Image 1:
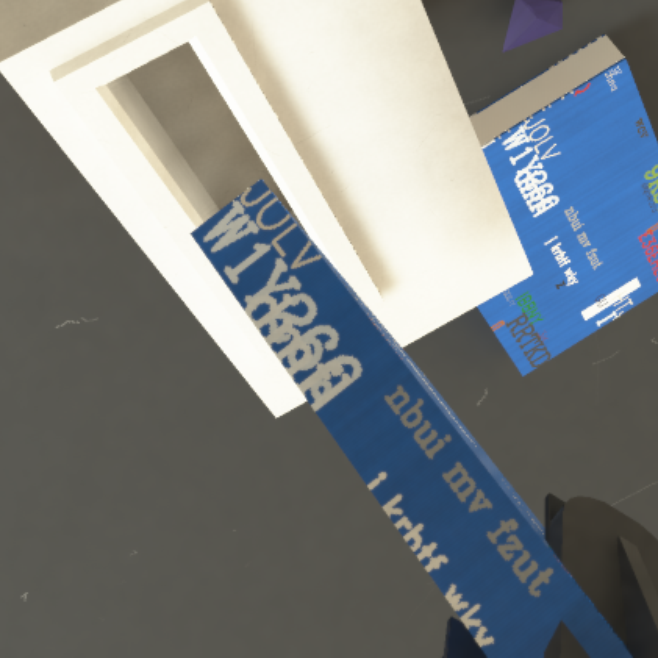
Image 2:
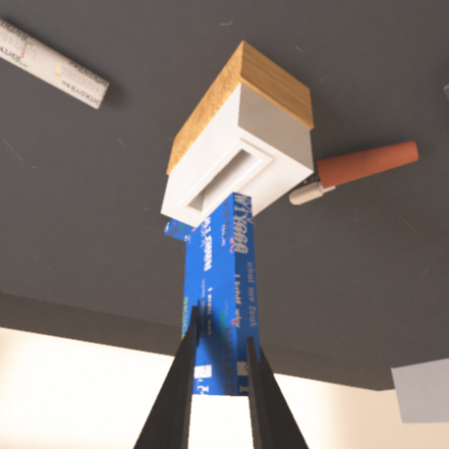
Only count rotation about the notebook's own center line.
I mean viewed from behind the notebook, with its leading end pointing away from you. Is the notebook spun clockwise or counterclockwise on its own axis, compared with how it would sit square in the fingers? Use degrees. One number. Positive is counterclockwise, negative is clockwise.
-27
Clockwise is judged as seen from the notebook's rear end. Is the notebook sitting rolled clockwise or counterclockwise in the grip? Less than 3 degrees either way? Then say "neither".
clockwise
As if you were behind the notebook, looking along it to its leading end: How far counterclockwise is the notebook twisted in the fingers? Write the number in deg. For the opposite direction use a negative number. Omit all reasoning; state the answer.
-27
